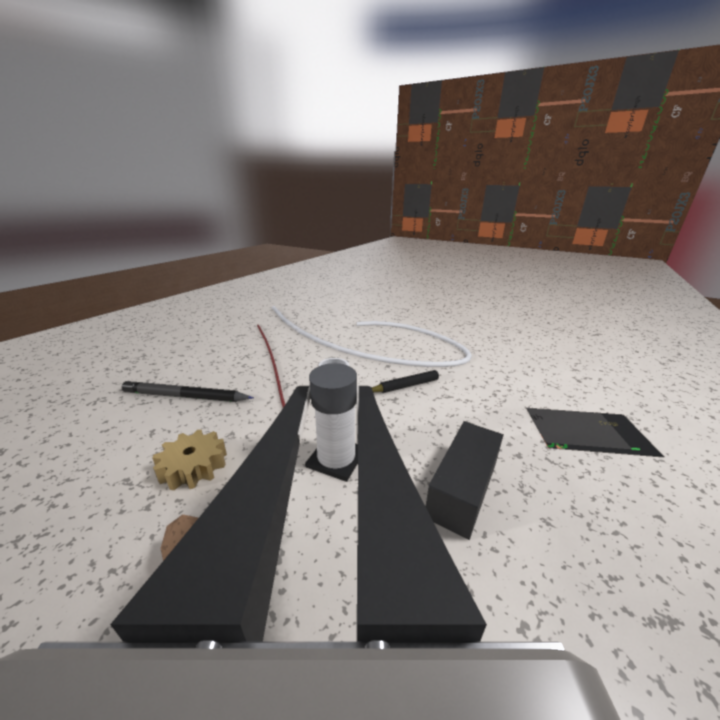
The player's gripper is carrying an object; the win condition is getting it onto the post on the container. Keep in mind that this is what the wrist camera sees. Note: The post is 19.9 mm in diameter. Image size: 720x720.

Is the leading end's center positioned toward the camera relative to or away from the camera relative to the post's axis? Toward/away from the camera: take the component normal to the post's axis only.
Toward

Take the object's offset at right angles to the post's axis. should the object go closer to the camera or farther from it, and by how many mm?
farther from the camera, 44 mm
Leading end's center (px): (334, 400)
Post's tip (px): (333, 364)
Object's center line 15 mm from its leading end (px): (333, 376)
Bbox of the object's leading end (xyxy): [311, 387, 356, 415]
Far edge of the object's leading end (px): (333, 388)
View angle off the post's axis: 62°
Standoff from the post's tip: 3 mm
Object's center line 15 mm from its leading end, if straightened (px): (333, 375)
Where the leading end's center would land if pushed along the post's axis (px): (334, 405)
